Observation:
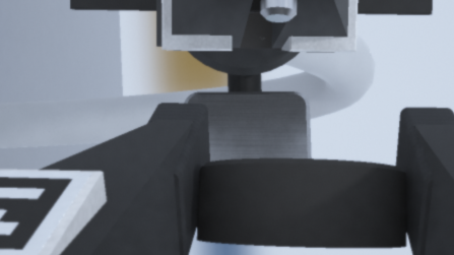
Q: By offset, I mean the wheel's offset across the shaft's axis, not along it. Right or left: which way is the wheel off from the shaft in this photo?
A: It's off to the right.
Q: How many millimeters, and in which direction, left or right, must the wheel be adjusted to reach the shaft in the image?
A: 4.6 mm, left
